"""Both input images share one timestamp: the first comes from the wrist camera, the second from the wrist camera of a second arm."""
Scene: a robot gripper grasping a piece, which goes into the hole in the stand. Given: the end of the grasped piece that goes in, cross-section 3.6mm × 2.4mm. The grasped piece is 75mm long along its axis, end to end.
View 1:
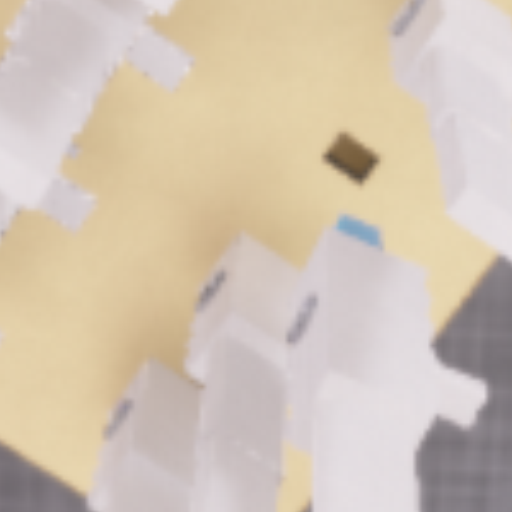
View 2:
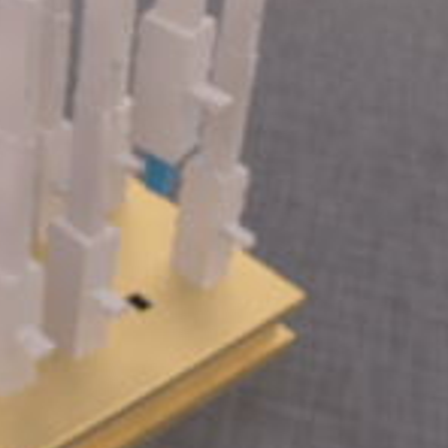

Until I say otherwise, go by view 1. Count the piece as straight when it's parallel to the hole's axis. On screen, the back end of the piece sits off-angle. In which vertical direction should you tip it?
Up

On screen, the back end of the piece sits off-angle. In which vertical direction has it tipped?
Down
